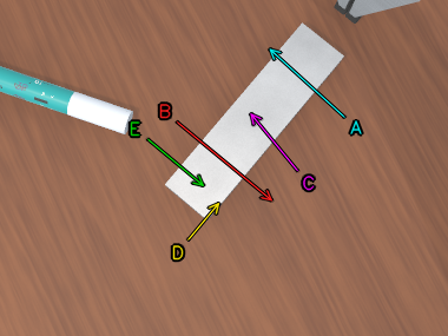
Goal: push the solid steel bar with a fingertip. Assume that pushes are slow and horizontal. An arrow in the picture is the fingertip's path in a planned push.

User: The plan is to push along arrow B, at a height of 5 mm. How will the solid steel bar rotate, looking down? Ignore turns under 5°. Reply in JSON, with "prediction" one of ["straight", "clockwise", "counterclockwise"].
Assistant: {"prediction": "counterclockwise"}
